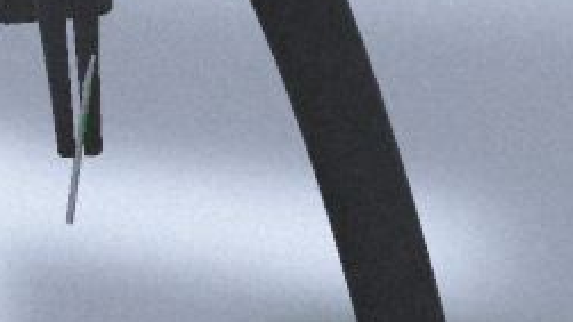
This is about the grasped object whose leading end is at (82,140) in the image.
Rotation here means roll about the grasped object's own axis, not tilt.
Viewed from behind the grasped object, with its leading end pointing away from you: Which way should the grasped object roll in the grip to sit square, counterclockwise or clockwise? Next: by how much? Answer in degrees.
10.5 degrees clockwise
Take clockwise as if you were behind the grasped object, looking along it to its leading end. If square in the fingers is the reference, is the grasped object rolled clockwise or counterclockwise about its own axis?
counterclockwise
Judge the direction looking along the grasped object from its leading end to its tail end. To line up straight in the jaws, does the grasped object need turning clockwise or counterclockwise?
counterclockwise
